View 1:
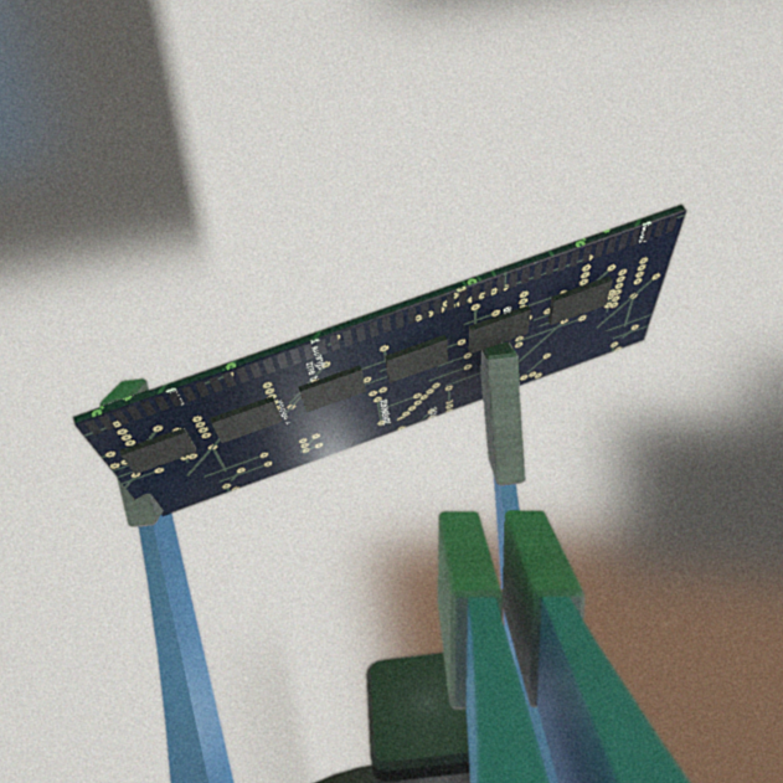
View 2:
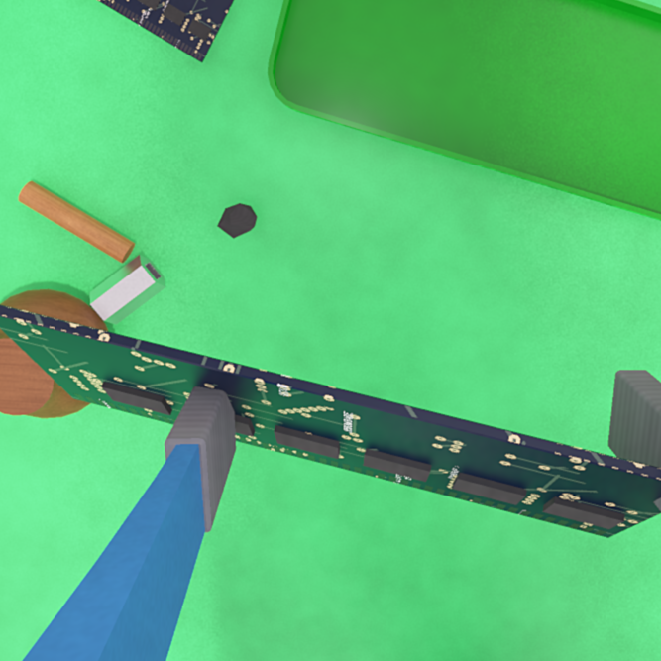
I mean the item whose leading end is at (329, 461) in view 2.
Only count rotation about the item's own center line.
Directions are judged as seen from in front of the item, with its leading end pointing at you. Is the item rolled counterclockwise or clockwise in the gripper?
Counterclockwise

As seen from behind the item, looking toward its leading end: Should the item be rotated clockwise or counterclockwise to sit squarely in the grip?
Counterclockwise
